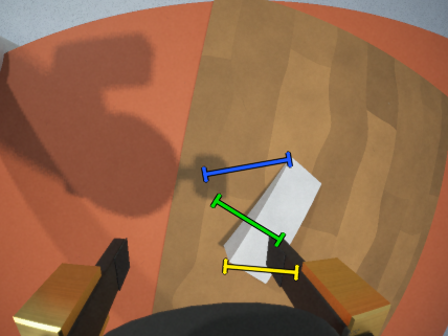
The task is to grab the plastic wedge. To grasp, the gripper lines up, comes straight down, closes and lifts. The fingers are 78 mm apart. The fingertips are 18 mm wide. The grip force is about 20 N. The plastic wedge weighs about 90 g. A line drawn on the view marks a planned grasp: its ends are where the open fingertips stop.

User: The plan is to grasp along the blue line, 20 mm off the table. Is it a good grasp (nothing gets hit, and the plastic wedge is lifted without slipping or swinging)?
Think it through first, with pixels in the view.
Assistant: Open fingertips: (205, 174) and (289, 159)
Way in: clear.
Between the pads: nothing. They close 31 mm to the side of it.
Answer: No.
